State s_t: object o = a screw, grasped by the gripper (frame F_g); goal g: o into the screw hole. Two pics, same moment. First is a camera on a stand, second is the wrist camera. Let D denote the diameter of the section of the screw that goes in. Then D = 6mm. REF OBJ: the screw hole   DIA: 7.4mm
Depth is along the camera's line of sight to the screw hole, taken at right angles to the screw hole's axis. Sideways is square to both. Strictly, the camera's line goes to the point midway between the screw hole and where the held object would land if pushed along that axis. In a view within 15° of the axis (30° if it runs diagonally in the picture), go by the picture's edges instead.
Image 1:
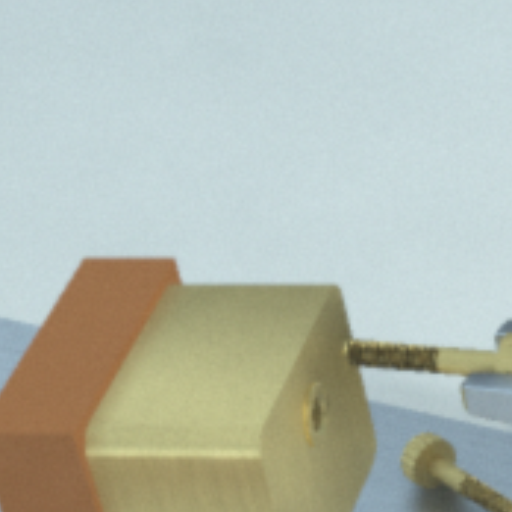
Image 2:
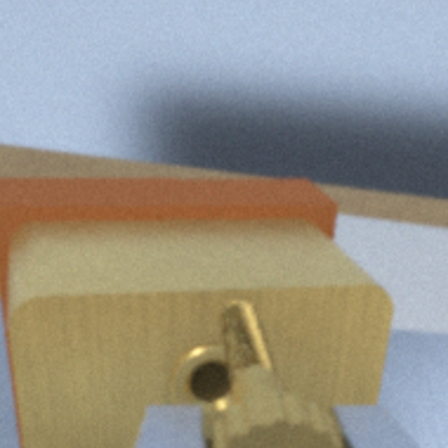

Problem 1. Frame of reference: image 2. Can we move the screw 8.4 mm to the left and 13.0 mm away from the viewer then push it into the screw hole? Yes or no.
No. Swing the screw's rear end 7° to the right and 5° away from the viewer, pivoting on its tip. Then make that move, and slide it straight in.
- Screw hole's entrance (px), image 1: [320, 415]
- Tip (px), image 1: [349, 352]
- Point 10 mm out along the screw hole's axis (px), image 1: [365, 415]
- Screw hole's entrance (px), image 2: [212, 385]
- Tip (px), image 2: [239, 318]
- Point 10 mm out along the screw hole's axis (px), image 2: [226, 415]
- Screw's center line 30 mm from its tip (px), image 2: [263, 421]
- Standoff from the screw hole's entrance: 9.2 mm
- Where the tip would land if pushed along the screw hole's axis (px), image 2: [225, 295]
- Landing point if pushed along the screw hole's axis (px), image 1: [307, 351]
